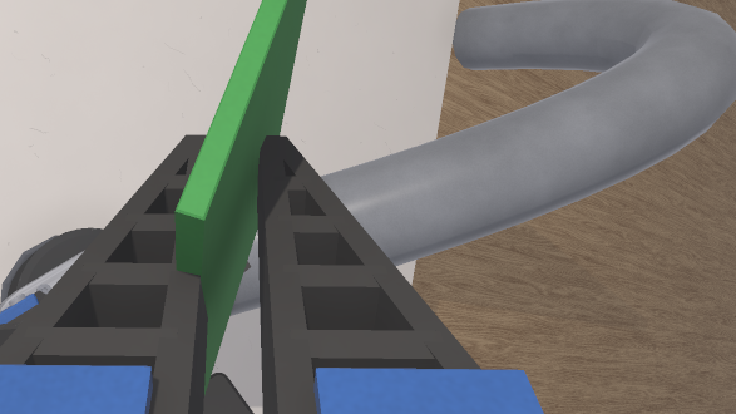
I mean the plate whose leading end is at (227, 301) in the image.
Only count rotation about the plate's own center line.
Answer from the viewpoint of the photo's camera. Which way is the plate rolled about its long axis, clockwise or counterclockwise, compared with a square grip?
Clockwise

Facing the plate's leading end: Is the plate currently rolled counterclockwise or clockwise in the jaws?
Counterclockwise

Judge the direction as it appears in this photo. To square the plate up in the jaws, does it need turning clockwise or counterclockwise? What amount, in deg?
Counterclockwise, 17 deg

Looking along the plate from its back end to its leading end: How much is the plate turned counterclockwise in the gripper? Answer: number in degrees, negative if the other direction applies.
-17
